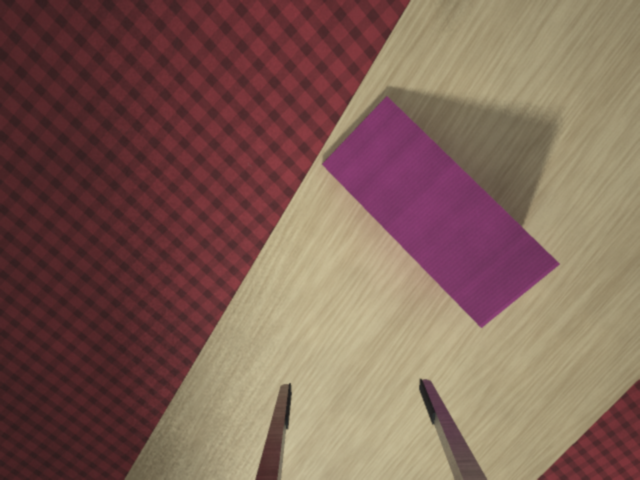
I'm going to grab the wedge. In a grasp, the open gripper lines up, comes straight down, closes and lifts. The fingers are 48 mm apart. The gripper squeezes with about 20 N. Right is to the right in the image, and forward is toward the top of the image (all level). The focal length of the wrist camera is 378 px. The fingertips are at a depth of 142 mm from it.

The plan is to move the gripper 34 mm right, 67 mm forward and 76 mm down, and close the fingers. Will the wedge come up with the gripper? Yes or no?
No

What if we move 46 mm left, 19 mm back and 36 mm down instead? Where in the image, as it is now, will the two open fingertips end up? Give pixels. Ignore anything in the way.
[202, 370] and [301, 367]

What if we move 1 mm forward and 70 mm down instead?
[300, 302] and [387, 298]

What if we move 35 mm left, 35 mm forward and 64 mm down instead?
[230, 247] and [324, 243]

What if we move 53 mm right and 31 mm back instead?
[424, 452] and [544, 448]
